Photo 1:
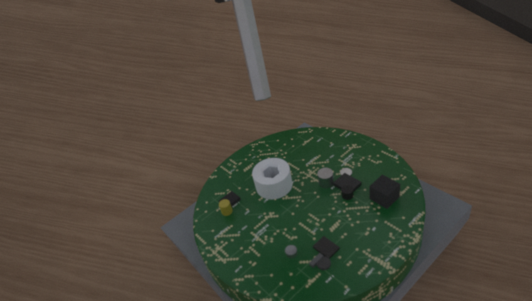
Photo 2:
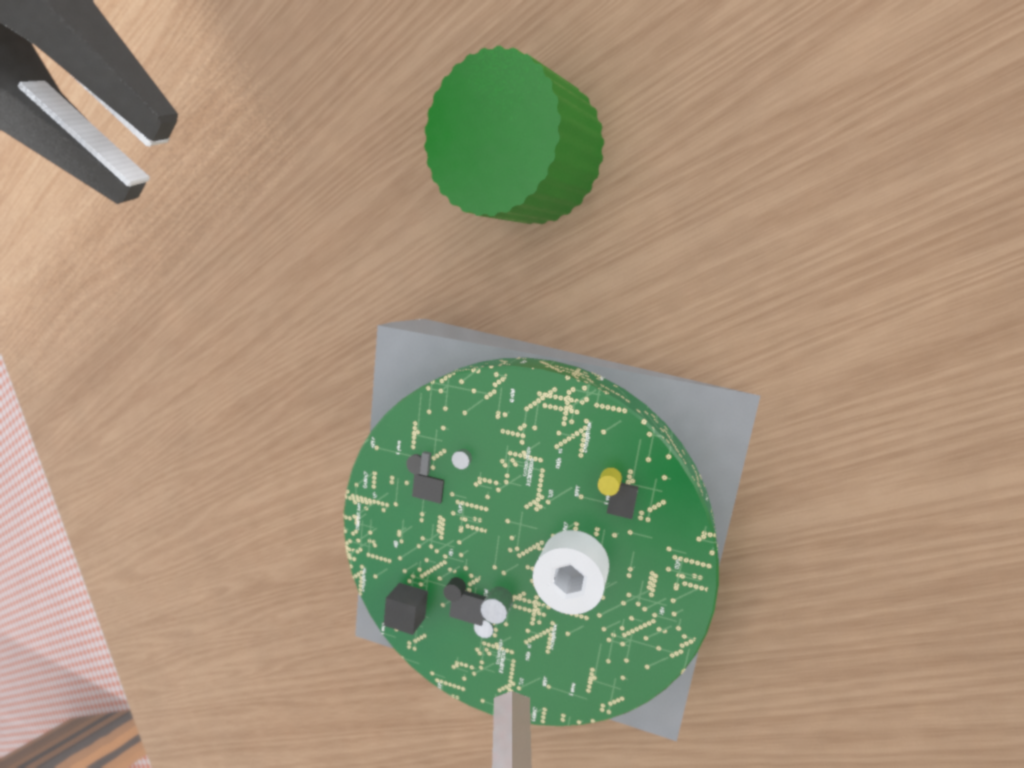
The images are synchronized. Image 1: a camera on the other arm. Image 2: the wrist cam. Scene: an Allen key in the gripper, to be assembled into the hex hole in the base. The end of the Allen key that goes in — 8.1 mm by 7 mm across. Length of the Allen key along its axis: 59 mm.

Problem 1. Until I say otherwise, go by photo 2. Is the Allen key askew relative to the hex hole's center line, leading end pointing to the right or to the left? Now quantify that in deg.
19° left

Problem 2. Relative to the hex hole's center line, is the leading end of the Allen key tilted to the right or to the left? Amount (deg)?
19° left

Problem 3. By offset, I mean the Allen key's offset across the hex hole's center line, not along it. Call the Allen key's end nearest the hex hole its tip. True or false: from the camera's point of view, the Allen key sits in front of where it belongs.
False

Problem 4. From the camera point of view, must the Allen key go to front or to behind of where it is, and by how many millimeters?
To front, 3.1 mm

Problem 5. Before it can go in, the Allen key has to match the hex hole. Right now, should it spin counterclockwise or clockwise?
clockwise

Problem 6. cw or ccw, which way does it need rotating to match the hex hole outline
cw

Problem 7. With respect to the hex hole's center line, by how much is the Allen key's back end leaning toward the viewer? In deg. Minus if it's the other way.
-10

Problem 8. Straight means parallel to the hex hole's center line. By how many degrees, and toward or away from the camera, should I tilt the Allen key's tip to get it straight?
10 degrees, away from the camera.
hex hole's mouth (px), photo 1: (270, 170)
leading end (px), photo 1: (262, 98)
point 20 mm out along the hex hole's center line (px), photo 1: (263, 140)
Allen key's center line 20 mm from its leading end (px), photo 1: (252, 52)
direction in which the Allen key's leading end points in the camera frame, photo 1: [0.21, 0.93, 0.32]
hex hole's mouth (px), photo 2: (567, 581)
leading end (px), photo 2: (512, 702)
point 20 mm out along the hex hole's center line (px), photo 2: (551, 626)
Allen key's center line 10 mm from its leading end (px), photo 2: (512, 752)
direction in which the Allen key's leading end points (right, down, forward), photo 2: [0.00, -0.45, 0.89]
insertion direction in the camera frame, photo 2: [0.28, -0.21, 0.94]
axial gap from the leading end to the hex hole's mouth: 43.1 mm
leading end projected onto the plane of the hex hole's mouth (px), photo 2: (557, 587)
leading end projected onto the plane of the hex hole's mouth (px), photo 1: (278, 170)
